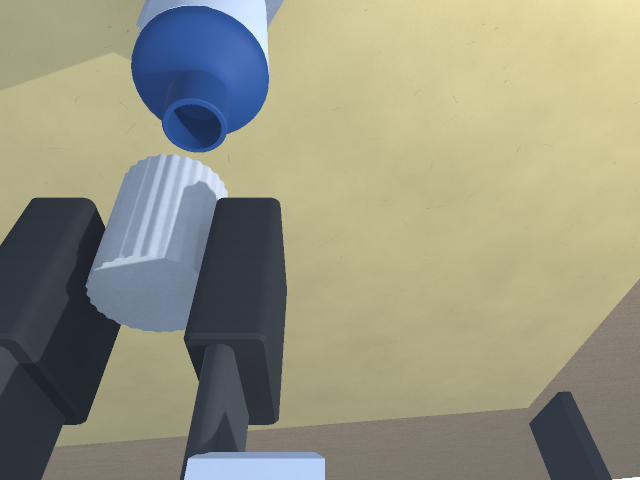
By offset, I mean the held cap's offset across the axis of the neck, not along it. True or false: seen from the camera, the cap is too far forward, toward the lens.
True
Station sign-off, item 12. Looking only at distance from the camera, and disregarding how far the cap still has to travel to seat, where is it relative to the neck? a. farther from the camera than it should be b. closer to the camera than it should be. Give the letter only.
b
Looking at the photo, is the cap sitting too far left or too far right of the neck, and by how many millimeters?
Too far left, 2 mm
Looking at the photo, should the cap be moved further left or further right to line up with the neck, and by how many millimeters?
Further right, 2 mm
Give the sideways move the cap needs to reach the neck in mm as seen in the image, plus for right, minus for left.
+2 mm
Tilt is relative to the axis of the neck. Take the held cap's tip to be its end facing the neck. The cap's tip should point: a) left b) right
a
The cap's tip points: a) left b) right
b
